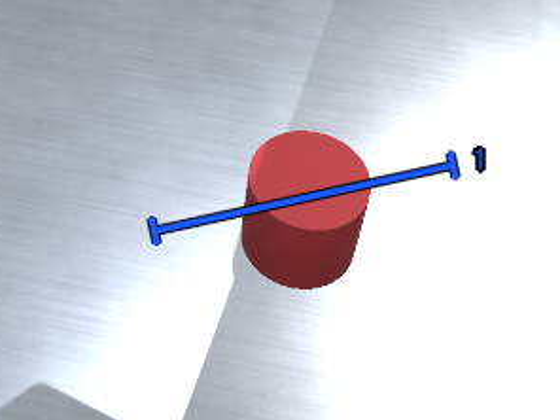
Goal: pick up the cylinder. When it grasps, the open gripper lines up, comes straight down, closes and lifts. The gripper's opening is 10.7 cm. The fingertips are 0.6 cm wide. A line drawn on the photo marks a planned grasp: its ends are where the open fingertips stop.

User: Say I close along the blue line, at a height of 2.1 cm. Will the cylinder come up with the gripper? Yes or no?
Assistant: Yes
